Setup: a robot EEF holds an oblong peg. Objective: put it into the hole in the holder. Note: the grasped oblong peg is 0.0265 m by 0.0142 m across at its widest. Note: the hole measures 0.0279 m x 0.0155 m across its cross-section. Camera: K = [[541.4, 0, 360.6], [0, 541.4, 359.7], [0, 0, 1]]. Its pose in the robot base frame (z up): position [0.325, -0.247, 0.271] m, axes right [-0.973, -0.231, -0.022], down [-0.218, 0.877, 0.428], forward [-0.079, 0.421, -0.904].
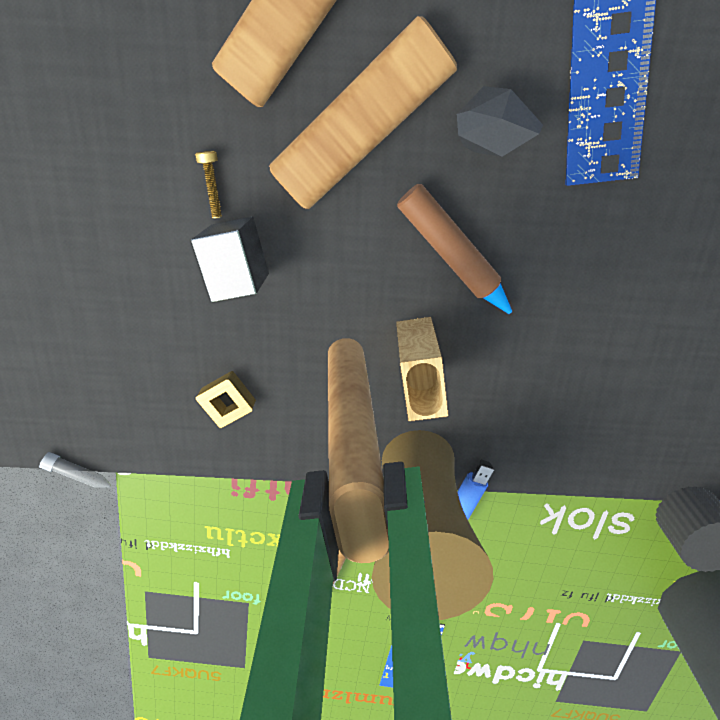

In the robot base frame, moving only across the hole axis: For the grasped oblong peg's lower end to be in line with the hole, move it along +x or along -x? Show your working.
Move right ≈ 32.0 mm, along [-0.95, -0.30, 0.00]
Move farther from the camera ≈ 26.6 mm, along [-0.30, 0.95, 0.00]
x: 32.0 × -0.95 + 26.6 × -0.3 = -38.4 mm
Final answer: -x
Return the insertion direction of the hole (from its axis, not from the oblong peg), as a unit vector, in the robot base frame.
[0.00, 0.00, -1.00]
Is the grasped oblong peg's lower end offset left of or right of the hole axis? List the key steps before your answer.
Tip at (348, 367), hole at (424, 390)
Gap along the axis ≈ 26.8 mm
Pushed straight in, it lands at (350, 340)
Its miss has a component of 70.9 px left
Scale that way ≈ 2.22 px/mm
Offset = 70.9 / 2.22 = 31.9 mm
Final answer: left
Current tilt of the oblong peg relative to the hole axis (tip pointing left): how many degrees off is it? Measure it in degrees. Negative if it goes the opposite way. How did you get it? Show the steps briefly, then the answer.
Tip at (348, 367)
50 mm back along its center line: (354, 437)
If it were straight, that would be at (341, 437)
The difference has a component of 12.8 px right
At about 3.17 px/mm, that's 12.8 / 3.17 = 4.0 mm
Its rear end leans asin(4.0 / 50) = 5° that way, so its tip points left
Final answer: +5
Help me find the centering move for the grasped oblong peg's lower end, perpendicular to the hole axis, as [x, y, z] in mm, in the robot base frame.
[-38.4, 15.9, 0.0]
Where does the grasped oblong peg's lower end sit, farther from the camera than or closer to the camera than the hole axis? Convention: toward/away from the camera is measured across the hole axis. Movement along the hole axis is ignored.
closer
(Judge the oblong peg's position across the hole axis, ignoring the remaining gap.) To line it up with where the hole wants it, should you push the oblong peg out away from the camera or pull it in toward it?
Push out
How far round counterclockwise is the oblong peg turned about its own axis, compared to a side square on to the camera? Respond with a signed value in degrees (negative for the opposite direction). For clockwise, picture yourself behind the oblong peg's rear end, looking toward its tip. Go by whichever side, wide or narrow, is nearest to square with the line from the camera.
+5
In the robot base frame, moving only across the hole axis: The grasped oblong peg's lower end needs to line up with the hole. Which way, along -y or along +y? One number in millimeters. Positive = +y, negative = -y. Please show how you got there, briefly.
Move right ≈ 32.0 mm, along [-0.95, -0.30, 0.00]
Move farther from the camera ≈ 26.6 mm, along [-0.30, 0.95, 0.00]
y: 32.0 × -0.3 + 26.6 × 0.95 = 15.7 mm
Final answer: +15.7
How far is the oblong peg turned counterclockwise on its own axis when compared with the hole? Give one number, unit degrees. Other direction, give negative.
0
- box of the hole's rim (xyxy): [406, 363, 442, 415]
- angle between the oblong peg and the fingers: 5°
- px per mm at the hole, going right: 2.2
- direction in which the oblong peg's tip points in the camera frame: [-0.06, -0.43, 0.90]
